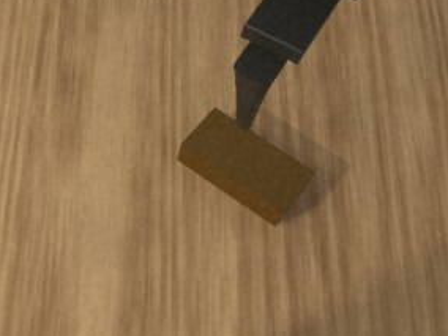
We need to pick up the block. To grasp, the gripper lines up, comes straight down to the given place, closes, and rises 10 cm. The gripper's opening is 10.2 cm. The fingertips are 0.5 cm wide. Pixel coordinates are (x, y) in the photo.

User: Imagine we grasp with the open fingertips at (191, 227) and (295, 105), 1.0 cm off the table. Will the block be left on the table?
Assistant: No.
